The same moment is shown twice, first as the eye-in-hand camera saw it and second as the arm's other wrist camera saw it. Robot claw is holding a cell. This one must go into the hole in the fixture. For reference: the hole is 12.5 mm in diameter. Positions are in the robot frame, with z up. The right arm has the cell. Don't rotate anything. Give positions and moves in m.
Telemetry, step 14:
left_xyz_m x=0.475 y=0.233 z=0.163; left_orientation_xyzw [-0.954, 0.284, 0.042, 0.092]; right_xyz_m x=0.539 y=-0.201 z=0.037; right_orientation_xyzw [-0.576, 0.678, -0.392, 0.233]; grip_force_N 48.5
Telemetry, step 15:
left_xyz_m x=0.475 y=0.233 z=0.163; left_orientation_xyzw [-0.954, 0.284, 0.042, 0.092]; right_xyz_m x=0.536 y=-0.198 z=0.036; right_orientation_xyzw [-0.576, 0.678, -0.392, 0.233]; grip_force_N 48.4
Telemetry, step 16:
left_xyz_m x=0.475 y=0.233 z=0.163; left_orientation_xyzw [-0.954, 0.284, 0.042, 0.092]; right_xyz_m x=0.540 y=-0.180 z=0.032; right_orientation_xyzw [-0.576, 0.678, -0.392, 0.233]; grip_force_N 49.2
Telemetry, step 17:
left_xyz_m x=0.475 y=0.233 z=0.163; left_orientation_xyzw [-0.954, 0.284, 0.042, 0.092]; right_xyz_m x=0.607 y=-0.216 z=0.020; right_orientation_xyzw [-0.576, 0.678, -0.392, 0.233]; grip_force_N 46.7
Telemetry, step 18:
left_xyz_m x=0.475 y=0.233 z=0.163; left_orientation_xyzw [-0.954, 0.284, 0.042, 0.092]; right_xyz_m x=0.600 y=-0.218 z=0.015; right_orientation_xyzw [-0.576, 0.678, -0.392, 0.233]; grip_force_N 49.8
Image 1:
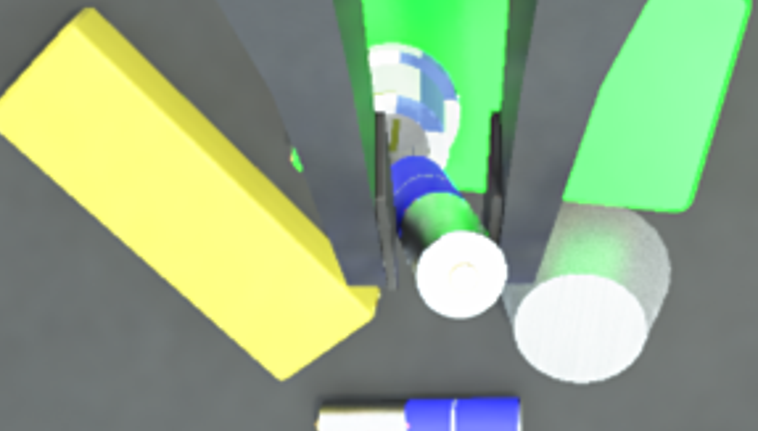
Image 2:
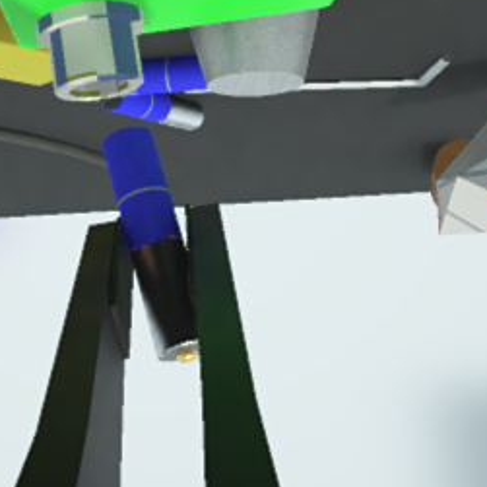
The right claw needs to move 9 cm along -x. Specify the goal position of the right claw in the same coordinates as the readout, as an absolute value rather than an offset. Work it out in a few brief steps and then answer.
Now at x=0.600 y=-0.218 z=0.015
Move by x=-0.090 y=0.000 z=0.000
x: 0.600 - 0.090 = 0.510
y: -0.218 + 0.000 = -0.218
z: 0.015 + 0.000 = 0.015
=> x=0.510 y=-0.218 z=0.015

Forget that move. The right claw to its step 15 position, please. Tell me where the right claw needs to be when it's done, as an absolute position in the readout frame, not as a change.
x=0.536 y=-0.198 z=0.036
